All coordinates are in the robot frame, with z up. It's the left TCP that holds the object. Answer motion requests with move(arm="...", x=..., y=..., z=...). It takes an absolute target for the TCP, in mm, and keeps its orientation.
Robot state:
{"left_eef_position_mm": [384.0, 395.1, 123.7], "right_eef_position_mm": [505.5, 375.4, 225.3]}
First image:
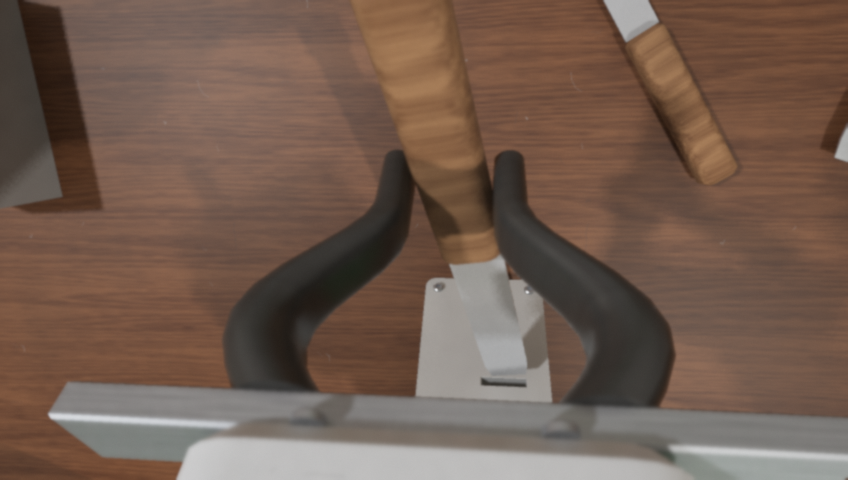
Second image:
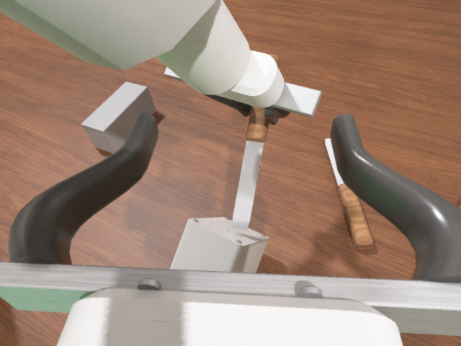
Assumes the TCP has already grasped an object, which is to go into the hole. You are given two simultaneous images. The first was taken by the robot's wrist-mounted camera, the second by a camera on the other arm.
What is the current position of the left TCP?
[384.0, 395.1, 123.7]
